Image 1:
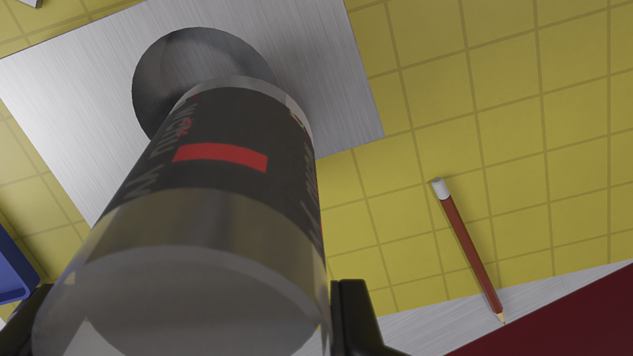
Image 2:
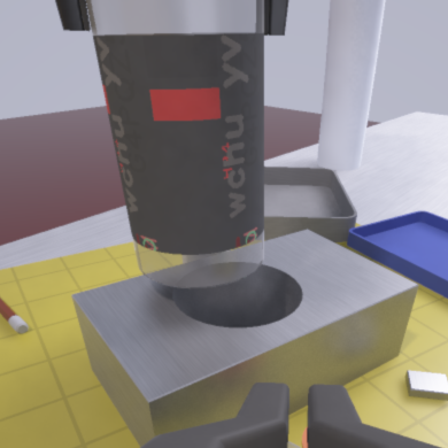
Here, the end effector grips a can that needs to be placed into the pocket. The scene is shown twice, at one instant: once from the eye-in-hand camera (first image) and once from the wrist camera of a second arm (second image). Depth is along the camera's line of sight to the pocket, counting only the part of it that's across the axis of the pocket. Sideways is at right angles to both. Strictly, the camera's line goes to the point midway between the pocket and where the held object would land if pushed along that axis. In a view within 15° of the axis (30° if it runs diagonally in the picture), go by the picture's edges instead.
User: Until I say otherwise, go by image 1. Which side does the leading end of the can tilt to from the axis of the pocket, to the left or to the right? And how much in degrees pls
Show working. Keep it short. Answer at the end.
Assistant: Leading end at [240, 146]
50 mm back along its center line: [226, 205]
If it were straight, that would be at [221, 203]
The difference has a component of 5.3 px to the right
At about 2.9 px/mm, that's 5.3 / 2.9 = 1.8 mm
Its tail end leans asin(1.8 / 50) = 2° that way, so its leading end points to the left
Final answer: left, 2°
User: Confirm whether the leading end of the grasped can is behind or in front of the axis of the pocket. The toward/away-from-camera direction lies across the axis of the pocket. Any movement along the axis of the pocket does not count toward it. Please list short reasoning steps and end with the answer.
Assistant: Image 1: leading end at [240, 146], pocket at [207, 103]
Image 2: leading end at [202, 259], pocket at [238, 290]
Let g be the gap along the axis, d the offset away from image 1's camera, and s the offset to the right in image 1
s ≈ 20.9 mm
In image 1 it looks 8.0 mm out along the axis: 0.37 g + 0.92 d - 0.12 s = 8.0
In image 2 it looks 16.0 mm out along the axis: 0.87 g + 0.49 d + 0.12 s = 16.0
Solving: g = 11.7 mm, d = 6.7 mm
Final answer: behind
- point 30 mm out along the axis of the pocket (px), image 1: [192, 127]
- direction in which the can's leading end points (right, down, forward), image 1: [-0.05, -0.47, 0.88]
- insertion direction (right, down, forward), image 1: [-0.02, -0.46, 0.89]
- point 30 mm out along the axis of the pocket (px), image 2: [238, 235]
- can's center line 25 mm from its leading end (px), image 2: [197, 212]
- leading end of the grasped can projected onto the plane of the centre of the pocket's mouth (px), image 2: [203, 280]
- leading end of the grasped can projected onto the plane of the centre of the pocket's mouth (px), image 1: [243, 136]
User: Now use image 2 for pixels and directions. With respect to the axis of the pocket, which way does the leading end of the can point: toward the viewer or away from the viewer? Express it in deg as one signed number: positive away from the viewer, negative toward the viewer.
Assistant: -1
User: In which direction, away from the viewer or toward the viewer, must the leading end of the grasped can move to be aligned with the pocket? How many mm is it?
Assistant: toward, 12.3 mm
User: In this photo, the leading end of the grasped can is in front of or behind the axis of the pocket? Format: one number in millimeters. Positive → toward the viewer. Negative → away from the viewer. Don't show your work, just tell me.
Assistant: -12.3
